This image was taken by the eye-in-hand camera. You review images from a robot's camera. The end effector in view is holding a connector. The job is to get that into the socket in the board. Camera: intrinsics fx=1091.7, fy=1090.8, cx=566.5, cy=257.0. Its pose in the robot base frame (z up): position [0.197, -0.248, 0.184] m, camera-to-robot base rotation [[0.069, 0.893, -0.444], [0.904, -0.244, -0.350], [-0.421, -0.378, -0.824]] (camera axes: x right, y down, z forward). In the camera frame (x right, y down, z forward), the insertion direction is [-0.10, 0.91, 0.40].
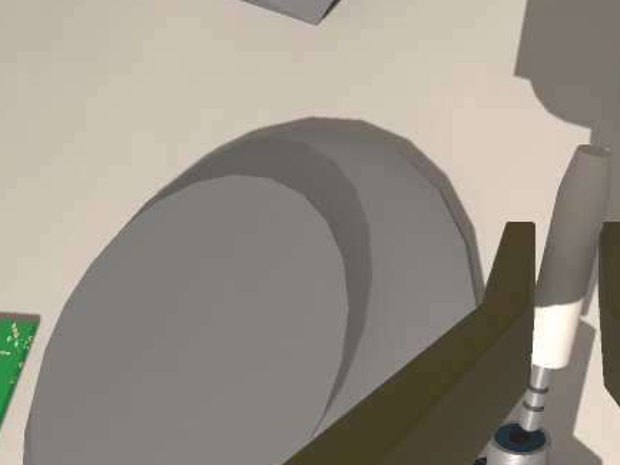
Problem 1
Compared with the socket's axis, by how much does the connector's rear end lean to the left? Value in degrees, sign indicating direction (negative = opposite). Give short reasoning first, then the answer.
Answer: Leading end at [528, 427]
30 mm back along its center line: [566, 267]
If it were straight, that would be at [544, 263]
The difference has a component of 21.8 px to the right
At about 6.4 px/mm, that's 21.8 / 6.4 = 3.4 mm
Its rear end leans asin(3.4 / 30) = 7° that way, so its leading end points to the left
=> -7
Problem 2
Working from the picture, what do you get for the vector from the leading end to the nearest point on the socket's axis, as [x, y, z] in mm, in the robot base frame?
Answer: [1.0, -0.8, 1.6]
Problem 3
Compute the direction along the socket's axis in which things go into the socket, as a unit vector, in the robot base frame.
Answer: [0.63, -0.45, -0.63]
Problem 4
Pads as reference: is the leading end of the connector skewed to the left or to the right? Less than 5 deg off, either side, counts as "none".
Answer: Left
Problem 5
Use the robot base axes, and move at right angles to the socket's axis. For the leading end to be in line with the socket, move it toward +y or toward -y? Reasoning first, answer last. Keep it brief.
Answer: Move to the right ≈ -1.3 mm, along [0.15, 0.87, -0.48]
Move away from the viewer ≈ -1.6 mm, along [-0.76, -0.21, -0.61]
y: -1.3 × 0.87 + -1.6 × -0.21 = -0.8 mm
=> -y
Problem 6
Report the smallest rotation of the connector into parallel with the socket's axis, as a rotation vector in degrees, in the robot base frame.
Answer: [5, 1, 4]
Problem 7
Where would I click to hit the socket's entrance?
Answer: [520, 437]
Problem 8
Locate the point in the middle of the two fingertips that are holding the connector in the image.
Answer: [567, 259]
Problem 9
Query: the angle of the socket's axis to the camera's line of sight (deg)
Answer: 57 deg
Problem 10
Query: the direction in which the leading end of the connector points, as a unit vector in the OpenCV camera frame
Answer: [-0.21, 0.89, 0.39]
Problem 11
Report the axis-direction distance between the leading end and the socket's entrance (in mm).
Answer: 1.2 mm
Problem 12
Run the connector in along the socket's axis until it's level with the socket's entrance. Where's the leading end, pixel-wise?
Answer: [528, 433]
